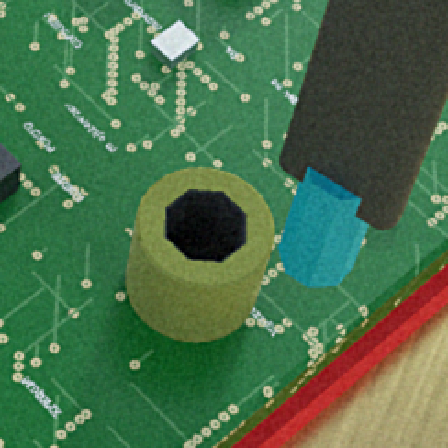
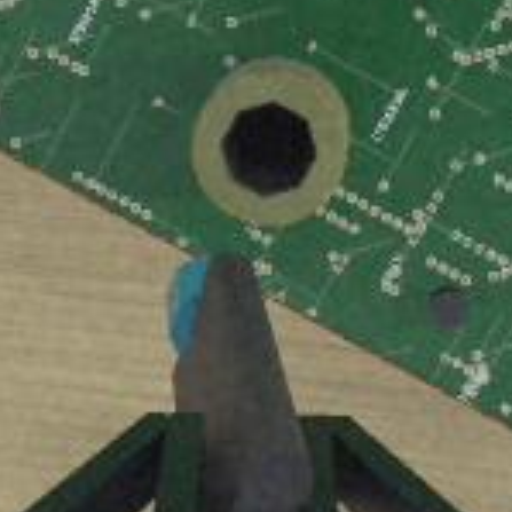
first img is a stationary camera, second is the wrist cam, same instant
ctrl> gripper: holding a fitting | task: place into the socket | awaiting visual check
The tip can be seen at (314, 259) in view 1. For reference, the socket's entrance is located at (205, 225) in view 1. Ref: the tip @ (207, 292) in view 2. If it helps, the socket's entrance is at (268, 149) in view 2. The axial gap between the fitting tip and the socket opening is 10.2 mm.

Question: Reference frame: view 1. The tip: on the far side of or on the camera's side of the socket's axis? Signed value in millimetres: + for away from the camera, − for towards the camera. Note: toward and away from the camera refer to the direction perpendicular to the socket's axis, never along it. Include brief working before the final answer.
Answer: Tip at (314, 259), socket at (205, 225)
Gap along the axis ≈ 10.2 mm
Pushed straight in, it lands at (299, 300)
Its miss has a component of 44.6 px towards the camera
Scale that way ≈ 7.22 px/mm
Offset = 44.6 / 7.22 = 6.2 mm
So: -6.2

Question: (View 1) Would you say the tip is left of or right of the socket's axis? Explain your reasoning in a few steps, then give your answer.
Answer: Tip at (314, 259), socket at (205, 225)
Gap along the axis ≈ 10.2 mm
Pushed straight in, it lands at (299, 300)
Its miss has a component of 111.9 px right
Scale that way ≈ 8.42 px/mm
Offset = 111.9 / 8.42 = 13.3 mm
So: Right

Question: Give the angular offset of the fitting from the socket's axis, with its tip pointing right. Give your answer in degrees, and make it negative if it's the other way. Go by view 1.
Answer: 0

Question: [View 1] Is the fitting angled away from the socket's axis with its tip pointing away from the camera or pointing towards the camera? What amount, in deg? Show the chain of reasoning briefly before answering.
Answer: If it were straight, the fitting would be seen about 31° from end-on
It's seen about 38° from end-on
Its rear end leans 38 - 31 = 7° away from the camera, so its tip points towards the camera
So: 7 degrees towards
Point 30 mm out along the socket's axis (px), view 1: (239, 88)
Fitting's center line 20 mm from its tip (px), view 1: (352, 150)
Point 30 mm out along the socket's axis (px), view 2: (250, 199)
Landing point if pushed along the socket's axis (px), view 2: (216, 271)

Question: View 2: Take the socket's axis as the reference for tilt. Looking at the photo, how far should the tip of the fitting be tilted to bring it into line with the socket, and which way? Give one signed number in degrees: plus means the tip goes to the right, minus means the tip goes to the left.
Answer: 7°

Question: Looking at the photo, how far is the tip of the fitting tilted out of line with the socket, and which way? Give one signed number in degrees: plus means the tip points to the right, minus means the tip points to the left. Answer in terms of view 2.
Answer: -7°
